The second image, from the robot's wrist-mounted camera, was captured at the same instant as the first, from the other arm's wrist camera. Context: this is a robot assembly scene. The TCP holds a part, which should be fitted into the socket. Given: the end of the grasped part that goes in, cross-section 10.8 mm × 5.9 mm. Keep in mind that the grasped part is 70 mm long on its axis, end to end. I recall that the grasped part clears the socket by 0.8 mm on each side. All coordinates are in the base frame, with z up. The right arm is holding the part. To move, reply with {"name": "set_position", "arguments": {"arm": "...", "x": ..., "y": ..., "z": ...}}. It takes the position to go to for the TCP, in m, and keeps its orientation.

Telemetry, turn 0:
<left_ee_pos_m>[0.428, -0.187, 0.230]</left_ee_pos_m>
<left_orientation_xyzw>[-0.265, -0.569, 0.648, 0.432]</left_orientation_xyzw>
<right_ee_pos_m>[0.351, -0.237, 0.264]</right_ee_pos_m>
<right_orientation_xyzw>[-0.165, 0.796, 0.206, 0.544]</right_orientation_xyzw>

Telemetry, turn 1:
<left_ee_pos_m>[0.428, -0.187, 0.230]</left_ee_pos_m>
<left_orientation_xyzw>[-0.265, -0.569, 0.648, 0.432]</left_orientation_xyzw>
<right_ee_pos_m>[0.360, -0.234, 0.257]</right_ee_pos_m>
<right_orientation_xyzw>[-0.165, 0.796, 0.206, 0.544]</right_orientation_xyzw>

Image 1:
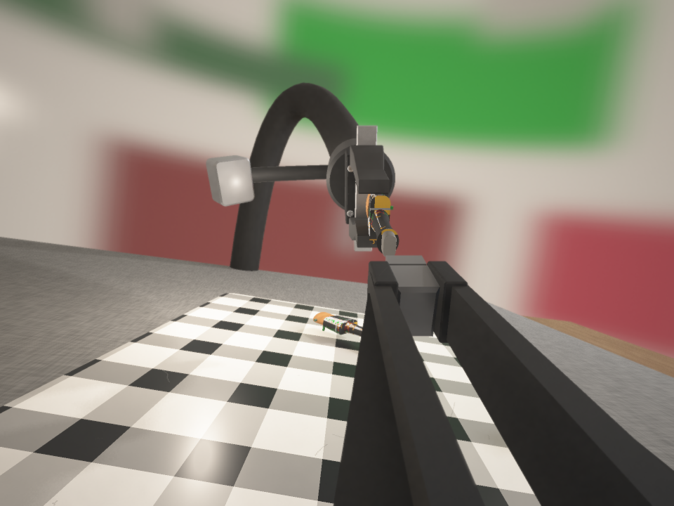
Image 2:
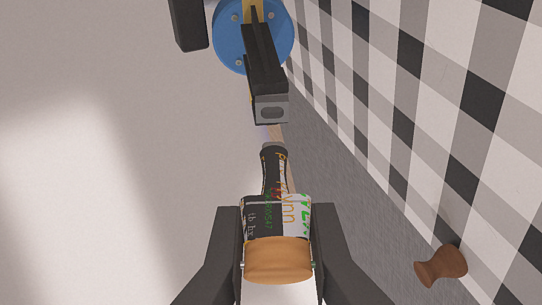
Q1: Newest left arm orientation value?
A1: [-0.265, -0.569, 0.648, 0.432]
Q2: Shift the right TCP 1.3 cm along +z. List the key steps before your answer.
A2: Now at [0.360, -0.234, 0.257]
Move by [0.000, 0.000, 0.013]
x: 0.360 + 0.000 = 0.360
y: -0.234 + 0.000 = -0.234
z: 0.257 + 0.013 = 0.270
Answer: {"name": "set_position", "arguments": {"arm": "right", "x": 0.360, "y": -0.234, "z": 0.270}}
